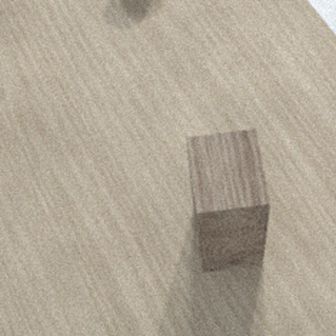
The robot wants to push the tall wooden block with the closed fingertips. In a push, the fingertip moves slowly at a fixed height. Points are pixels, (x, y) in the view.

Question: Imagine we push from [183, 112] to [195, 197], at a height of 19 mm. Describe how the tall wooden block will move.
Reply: It slides, and turns counterclockwise by about 25° (seen from above).
